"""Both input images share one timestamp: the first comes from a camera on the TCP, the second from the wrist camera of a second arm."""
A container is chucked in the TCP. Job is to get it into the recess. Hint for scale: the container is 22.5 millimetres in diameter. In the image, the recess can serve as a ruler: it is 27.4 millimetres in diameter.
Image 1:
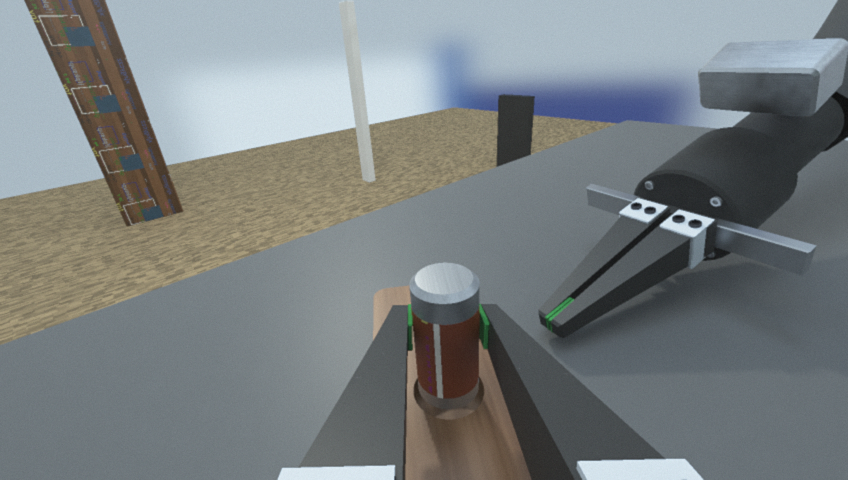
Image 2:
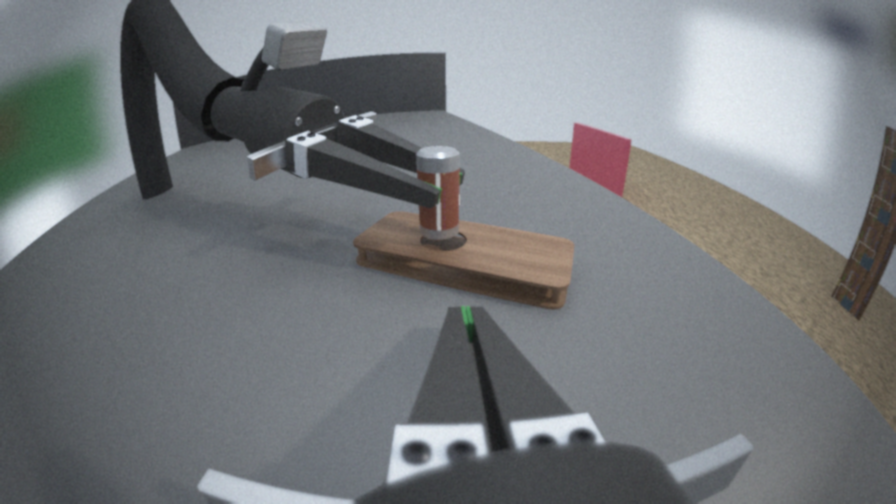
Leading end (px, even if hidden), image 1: (448, 387)
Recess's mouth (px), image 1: (448, 388)
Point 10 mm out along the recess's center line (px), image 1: (447, 369)
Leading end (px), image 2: (439, 233)
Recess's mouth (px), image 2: (443, 239)
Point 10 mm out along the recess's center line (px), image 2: (443, 223)
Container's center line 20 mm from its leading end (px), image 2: (438, 201)
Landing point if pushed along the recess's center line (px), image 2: (439, 238)
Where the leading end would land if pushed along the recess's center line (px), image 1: (448, 394)

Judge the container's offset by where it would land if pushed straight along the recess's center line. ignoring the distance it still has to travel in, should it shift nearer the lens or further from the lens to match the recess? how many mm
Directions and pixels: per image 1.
further from the lens, 2.6 mm

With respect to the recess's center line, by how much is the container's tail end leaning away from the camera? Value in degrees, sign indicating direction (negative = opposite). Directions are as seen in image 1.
0

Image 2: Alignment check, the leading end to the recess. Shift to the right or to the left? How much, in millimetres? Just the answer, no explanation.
2.2 mm right
